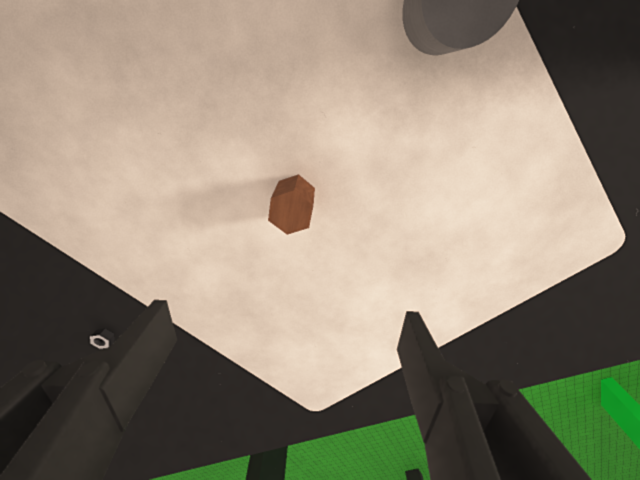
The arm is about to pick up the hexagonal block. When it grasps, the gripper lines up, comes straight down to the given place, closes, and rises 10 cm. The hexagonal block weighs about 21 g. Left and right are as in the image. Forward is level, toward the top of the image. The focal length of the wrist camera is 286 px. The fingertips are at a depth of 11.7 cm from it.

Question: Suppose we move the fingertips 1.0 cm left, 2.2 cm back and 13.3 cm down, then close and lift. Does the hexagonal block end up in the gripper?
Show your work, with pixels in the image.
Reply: Open fingertips: [240, 226] and [349, 231]
Their height above the table: 1.5 cm
Way in: clear.
The fingers overlap it by 2.6 cm from their tips.
They only catch its edge, so the first finger pushes it aside.
Answer: No.
